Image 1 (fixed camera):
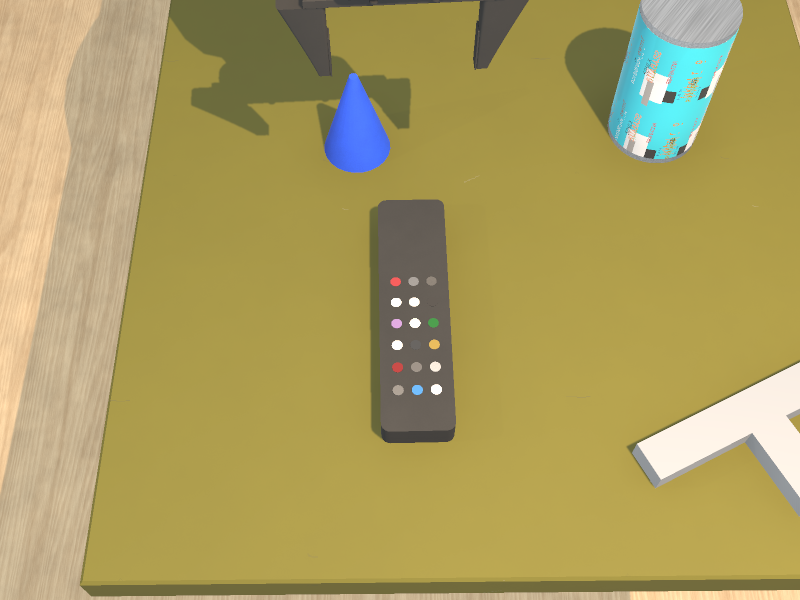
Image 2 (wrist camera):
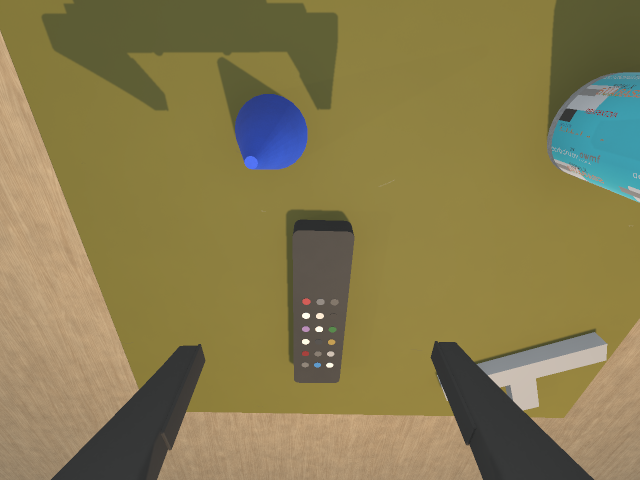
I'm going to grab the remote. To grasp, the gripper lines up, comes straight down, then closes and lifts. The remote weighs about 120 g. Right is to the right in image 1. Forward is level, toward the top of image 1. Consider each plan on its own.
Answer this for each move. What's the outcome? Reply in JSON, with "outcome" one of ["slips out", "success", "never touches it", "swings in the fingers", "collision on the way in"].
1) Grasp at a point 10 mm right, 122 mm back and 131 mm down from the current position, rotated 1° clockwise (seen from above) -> {"outcome": "success"}
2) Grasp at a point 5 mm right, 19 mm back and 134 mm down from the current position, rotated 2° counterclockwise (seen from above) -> {"outcome": "success"}
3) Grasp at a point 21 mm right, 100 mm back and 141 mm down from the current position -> {"outcome": "collision on the way in"}
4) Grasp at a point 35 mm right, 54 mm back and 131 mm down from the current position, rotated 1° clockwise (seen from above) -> {"outcome": "collision on the way in"}
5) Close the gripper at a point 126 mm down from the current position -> {"outcome": "never touches it"}
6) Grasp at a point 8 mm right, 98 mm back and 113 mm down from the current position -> {"outcome": "never touches it"}
